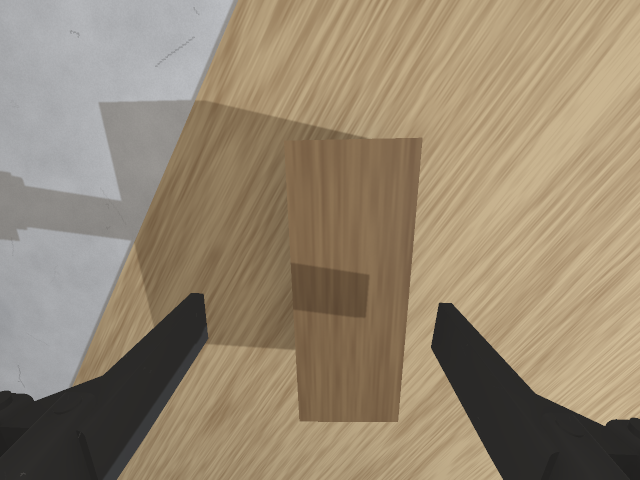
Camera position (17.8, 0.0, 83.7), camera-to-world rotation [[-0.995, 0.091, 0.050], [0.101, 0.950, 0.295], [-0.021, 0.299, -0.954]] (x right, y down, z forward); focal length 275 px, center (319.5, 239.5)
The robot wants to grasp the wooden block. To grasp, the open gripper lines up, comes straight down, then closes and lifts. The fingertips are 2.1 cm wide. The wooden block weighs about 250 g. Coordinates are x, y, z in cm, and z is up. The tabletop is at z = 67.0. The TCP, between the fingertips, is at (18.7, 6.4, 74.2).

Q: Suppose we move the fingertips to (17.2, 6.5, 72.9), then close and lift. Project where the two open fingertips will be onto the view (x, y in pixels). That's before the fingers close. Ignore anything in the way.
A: (250, 300) and (457, 308)

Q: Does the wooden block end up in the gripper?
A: No
